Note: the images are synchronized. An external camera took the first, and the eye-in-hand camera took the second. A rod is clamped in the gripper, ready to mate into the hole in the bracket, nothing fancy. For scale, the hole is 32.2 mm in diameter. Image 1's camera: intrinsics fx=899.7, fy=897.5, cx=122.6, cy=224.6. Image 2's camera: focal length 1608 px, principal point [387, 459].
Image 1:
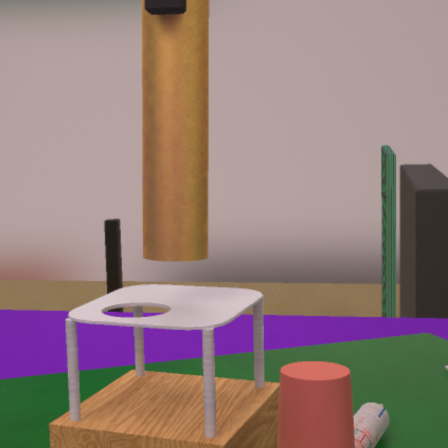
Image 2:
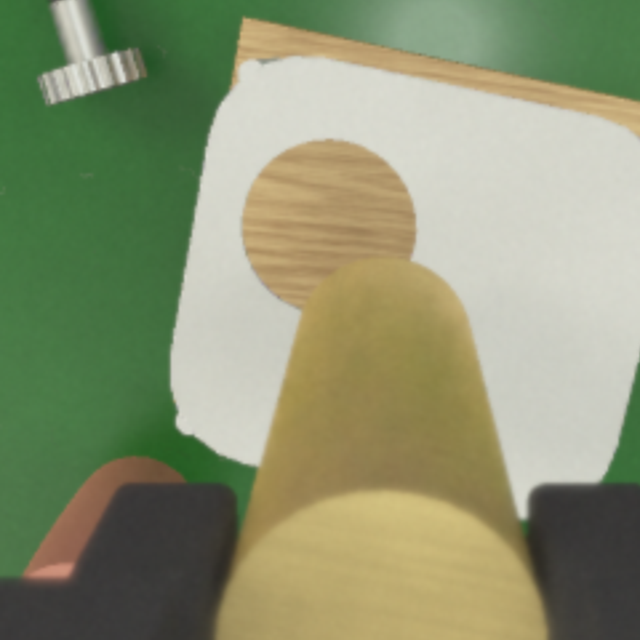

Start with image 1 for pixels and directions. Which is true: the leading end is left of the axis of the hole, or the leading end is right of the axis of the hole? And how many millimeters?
19 mm right
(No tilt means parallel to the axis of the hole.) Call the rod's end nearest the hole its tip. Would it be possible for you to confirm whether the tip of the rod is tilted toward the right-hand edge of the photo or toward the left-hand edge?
It is tilted toward the left-hand edge.
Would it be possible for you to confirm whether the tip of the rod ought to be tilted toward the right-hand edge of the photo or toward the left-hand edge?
It ought to be tilted toward the right-hand edge.
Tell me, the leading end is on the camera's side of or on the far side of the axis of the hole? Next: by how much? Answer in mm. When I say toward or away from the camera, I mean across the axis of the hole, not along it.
7 mm to the far side
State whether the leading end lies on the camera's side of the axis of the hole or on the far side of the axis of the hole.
Far side
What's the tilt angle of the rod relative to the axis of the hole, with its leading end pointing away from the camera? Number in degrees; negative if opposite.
-1
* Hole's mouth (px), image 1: [136, 309]
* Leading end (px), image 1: [175, 257]
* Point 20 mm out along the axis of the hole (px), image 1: [134, 267]
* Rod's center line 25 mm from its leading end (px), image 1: [175, 203]
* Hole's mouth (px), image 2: [328, 228]
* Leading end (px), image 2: [384, 344]
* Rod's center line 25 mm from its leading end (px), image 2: [383, 377]
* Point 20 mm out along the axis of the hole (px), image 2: [321, 241]
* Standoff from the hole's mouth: 23 mm
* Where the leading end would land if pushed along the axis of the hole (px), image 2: [388, 322]
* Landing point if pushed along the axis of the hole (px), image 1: [176, 305]
